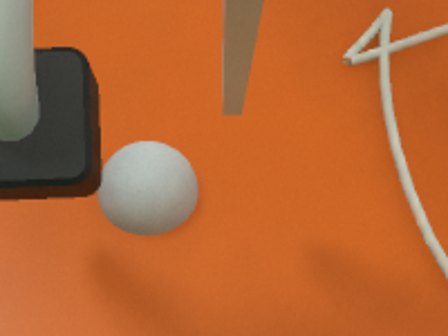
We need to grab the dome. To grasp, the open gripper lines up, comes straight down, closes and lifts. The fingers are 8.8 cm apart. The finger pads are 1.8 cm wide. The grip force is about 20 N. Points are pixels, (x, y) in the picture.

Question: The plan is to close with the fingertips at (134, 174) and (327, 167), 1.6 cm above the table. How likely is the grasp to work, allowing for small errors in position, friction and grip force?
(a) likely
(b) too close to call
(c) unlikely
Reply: c
